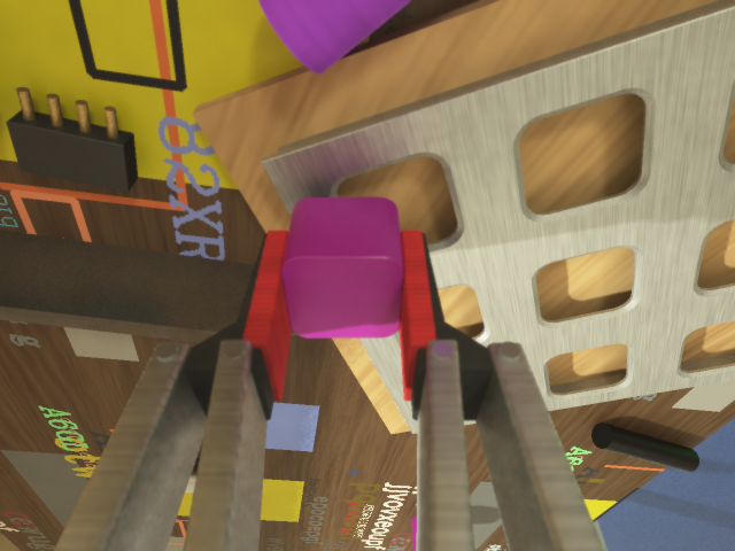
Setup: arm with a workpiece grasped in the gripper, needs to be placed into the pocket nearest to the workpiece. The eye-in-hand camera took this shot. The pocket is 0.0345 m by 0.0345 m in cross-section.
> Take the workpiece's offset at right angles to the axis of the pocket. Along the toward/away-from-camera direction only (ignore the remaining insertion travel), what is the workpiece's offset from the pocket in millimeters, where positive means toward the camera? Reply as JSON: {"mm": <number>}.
{"mm": -5.2}
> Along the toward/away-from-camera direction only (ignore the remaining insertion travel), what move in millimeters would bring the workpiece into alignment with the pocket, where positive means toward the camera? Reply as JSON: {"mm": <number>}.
{"mm": 5.2}
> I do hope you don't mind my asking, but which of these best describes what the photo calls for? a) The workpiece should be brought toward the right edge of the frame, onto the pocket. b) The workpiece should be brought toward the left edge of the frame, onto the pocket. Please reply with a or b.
a
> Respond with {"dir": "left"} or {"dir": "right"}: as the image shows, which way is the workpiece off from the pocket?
{"dir": "left"}
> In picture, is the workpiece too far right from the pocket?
No
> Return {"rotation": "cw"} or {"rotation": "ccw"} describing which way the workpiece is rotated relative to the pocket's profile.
{"rotation": "cw"}
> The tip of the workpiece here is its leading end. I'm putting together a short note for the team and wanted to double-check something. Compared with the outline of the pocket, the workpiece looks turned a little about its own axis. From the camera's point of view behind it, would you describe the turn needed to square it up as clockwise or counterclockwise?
Counterclockwise
